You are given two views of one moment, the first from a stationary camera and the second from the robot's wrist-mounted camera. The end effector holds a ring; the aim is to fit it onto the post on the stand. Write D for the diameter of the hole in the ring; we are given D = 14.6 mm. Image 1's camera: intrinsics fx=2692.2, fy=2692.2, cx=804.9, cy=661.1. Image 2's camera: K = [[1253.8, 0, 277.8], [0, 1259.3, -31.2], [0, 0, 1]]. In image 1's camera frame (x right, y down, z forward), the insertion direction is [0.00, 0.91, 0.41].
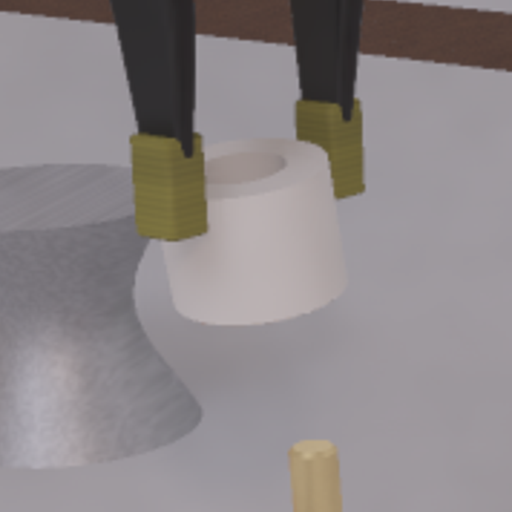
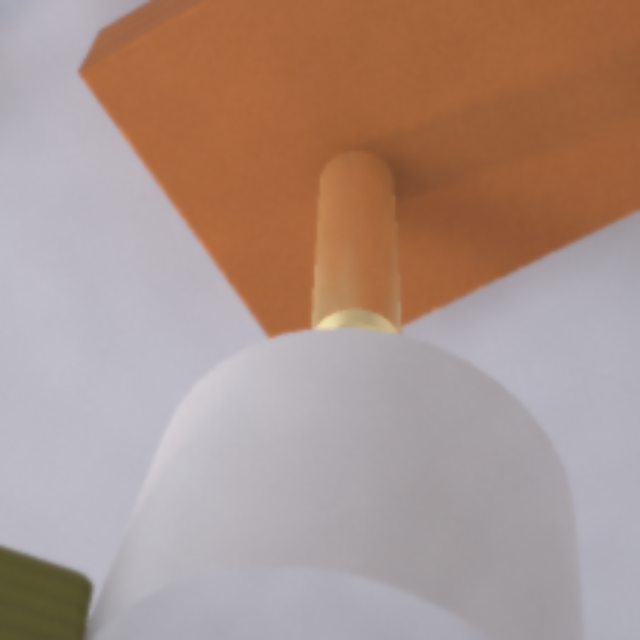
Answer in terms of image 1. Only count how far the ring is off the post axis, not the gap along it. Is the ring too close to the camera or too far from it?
Too far
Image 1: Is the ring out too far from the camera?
Yes
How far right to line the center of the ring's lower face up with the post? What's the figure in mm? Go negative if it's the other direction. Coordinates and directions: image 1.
6.0
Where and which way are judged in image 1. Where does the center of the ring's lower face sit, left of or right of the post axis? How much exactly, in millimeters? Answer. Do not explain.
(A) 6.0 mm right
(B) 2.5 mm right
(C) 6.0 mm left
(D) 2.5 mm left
C
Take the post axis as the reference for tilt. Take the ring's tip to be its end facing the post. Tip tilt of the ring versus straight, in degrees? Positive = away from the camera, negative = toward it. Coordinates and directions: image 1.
+5.0°
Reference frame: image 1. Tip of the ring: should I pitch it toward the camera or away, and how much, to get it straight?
Toward, 5.0°
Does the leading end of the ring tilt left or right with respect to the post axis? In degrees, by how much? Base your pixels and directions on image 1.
right, 4.5°
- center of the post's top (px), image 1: (312, 446)
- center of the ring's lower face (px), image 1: (261, 292)
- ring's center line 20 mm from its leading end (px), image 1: (239, 171)
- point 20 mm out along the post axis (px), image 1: (302, 326)
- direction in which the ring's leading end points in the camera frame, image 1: [0.06, 0.86, 0.50]
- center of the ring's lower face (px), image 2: (360, 510)
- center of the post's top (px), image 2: (356, 354)
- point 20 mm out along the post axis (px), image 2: (355, 529)
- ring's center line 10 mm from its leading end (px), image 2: (341, 630)
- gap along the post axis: 25.3 mm
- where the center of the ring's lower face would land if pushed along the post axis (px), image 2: (360, 289)
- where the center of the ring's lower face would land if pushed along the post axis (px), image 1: (274, 443)
